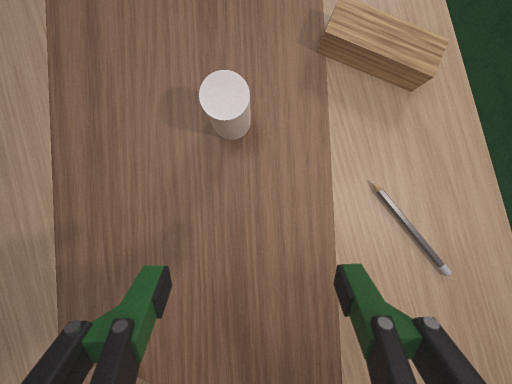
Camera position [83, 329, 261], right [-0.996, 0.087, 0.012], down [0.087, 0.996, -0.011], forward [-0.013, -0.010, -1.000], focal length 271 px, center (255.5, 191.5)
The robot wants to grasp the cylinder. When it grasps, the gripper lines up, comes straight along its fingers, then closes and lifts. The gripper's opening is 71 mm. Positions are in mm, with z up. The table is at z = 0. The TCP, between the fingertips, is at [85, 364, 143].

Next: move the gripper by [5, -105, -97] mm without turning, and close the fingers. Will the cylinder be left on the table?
No.

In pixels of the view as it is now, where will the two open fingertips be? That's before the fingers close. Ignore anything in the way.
[190, 107] and [280, 107]

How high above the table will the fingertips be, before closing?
46 mm
